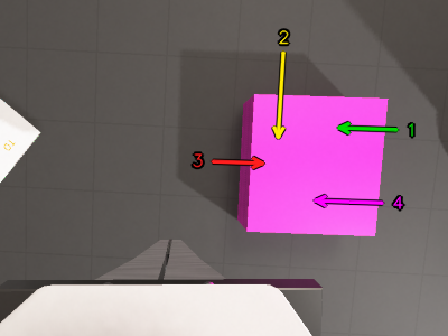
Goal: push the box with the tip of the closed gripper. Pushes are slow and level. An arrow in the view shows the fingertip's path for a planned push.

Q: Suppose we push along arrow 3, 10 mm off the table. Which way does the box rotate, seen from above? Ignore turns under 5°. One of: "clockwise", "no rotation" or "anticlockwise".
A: no rotation
